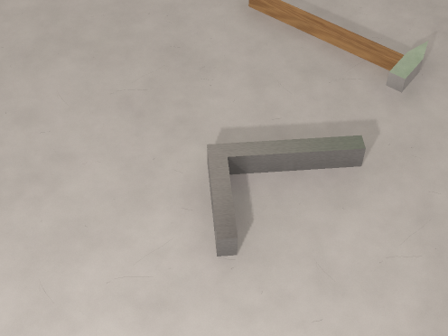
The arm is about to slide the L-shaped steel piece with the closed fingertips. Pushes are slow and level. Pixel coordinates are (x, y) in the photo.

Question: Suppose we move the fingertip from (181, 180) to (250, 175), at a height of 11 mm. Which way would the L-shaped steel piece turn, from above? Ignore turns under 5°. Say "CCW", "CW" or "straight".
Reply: straight

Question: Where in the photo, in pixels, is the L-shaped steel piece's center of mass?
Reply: (262, 173)
